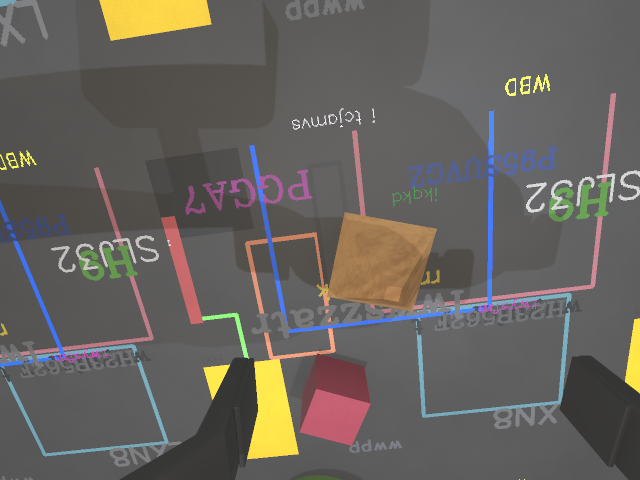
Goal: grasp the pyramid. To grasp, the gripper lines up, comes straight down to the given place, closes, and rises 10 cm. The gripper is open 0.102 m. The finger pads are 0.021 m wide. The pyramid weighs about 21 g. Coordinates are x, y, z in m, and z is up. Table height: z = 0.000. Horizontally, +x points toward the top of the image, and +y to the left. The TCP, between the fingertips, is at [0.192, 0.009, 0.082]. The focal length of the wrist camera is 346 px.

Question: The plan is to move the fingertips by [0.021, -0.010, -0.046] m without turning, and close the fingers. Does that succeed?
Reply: No
